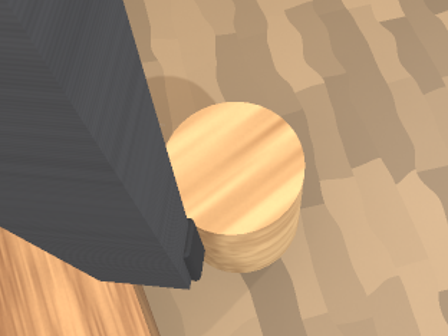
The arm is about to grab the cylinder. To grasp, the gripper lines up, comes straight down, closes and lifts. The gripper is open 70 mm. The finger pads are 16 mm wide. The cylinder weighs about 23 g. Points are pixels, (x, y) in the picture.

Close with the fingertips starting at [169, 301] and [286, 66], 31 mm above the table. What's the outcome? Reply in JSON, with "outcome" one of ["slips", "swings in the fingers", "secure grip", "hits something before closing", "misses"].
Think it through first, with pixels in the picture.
Way in: clear.
The fingers overlap it by 7 mm from their tips.
Width at the pads: 34 mm
Once gripped, the pads press on it head-on.
Weight: about 23 g
Center of mass: [237, 192], 1 mm horizontally from the middle of where it's gripped
The pads can hold that.
Answer: {"outcome": "secure grip"}
